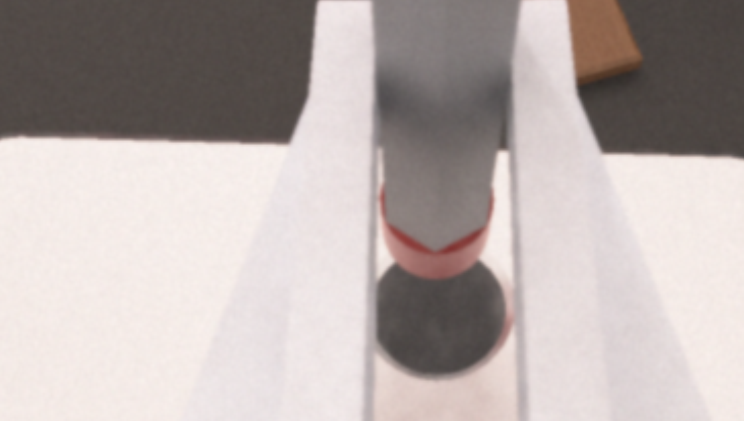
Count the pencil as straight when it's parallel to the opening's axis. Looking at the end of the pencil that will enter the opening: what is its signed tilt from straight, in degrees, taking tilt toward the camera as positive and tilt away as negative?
-10°
